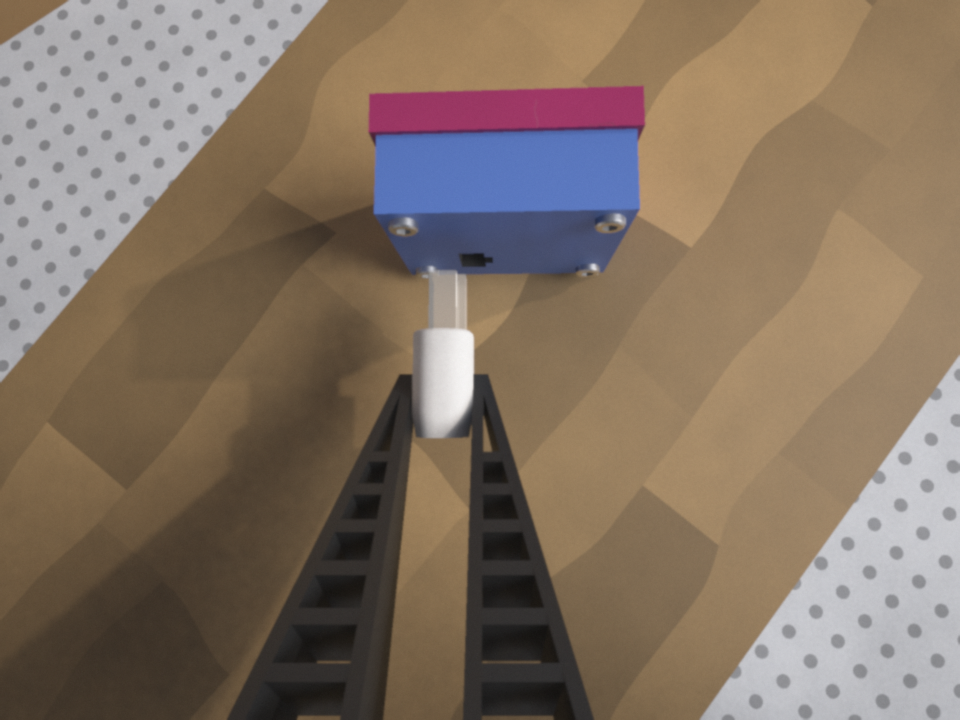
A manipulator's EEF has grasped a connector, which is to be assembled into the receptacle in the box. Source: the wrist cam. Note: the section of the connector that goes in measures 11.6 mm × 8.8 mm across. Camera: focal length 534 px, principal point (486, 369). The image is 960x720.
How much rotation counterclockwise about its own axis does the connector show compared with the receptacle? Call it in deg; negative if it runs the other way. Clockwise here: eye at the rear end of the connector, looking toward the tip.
-3
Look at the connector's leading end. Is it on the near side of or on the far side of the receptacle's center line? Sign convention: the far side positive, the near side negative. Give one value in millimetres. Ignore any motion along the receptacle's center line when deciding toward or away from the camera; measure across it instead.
-13
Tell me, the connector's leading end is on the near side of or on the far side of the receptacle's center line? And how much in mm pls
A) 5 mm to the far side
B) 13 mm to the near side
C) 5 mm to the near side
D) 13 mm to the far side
B
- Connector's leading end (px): (444, 276)
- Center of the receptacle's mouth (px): (472, 260)
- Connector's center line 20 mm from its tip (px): (443, 354)
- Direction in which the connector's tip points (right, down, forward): [0.00, -0.99, 0.12]
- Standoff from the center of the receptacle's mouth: 9 mm
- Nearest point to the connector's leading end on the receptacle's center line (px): (472, 289)
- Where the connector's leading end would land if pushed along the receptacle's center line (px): (444, 244)
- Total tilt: 0°
